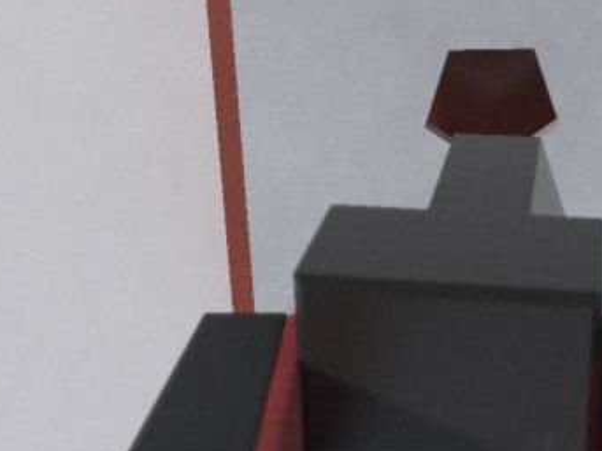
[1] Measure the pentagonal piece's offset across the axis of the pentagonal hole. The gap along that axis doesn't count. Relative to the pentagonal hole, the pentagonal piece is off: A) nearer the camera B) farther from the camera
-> B
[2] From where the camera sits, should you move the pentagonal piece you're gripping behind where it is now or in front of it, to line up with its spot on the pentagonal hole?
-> In front
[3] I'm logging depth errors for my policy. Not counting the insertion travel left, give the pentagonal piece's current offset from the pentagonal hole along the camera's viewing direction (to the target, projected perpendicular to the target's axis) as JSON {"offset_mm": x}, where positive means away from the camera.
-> {"offset_mm": 4.0}
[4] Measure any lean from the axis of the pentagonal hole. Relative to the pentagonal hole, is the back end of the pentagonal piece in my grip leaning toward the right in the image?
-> No
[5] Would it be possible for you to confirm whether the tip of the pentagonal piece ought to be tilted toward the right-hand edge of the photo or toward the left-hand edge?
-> It ought to be tilted toward the left-hand edge.
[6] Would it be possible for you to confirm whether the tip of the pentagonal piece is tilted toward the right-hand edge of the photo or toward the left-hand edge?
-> It is tilted toward the right-hand edge.
